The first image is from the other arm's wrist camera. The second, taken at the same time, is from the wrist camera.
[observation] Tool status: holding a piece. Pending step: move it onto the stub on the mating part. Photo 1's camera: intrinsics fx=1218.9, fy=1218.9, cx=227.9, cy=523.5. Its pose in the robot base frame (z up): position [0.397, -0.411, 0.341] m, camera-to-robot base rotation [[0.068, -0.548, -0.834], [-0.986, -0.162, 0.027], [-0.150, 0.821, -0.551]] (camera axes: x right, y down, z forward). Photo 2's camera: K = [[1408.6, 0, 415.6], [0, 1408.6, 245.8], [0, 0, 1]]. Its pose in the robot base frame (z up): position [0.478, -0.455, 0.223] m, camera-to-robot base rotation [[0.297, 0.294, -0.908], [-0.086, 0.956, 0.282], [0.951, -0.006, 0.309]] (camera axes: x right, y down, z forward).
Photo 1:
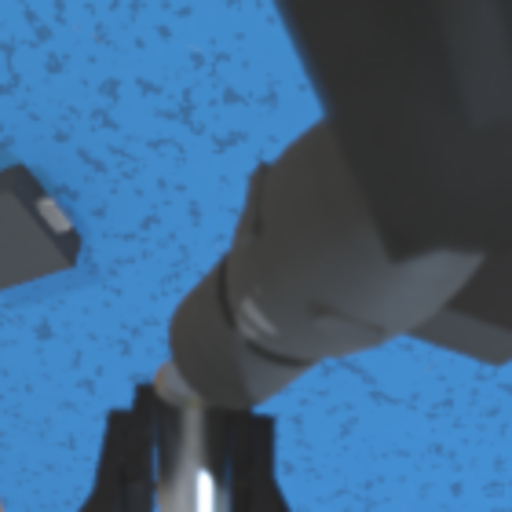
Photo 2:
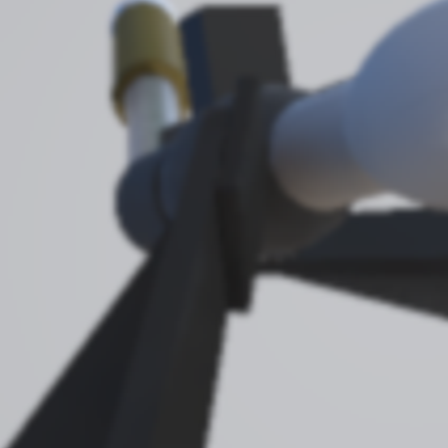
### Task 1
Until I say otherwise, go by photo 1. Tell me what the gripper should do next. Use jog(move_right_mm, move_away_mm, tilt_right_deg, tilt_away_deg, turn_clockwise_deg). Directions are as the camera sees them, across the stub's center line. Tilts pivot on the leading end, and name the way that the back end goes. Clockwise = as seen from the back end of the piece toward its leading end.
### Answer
jog(-3.8, 0.6, -22, 25, 0)
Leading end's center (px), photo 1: (228, 347)
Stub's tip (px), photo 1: (194, 374)
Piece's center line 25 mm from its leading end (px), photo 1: (335, 252)
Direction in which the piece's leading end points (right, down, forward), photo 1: [-0.40, 0.22, 0.89]
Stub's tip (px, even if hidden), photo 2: (162, 220)
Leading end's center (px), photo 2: (165, 205)
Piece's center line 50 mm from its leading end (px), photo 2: (347, 144)
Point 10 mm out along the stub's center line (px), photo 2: (164, 245)
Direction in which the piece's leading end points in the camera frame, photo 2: [-0.53, 0.10, 0.84]
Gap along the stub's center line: 4.8 mm
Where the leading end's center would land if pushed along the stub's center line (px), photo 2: (164, 194)
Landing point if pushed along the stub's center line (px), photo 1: (227, 378)
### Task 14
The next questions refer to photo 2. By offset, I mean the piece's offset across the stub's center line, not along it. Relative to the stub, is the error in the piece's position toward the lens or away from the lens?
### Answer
Toward the lens
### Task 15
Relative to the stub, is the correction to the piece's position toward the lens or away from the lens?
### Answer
Away from the lens
